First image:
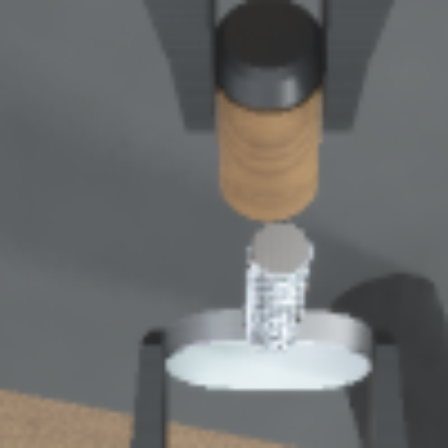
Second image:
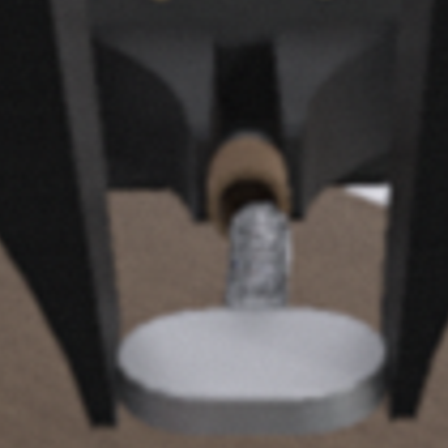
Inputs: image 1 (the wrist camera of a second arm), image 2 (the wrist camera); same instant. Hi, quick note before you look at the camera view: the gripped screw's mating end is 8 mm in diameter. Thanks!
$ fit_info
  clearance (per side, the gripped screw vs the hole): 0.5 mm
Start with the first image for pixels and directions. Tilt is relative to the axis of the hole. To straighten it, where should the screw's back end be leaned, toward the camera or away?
It should be leaned toward the camera.
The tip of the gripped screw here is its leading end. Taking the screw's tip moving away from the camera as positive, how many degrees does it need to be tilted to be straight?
9°
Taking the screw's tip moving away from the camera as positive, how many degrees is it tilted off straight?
-9°
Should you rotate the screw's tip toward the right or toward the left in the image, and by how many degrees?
Toward the left, 2°
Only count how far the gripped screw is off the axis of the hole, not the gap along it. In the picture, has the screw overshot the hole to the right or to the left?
It has overshot to the right.
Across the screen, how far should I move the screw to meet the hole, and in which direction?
1.5 mm to the left
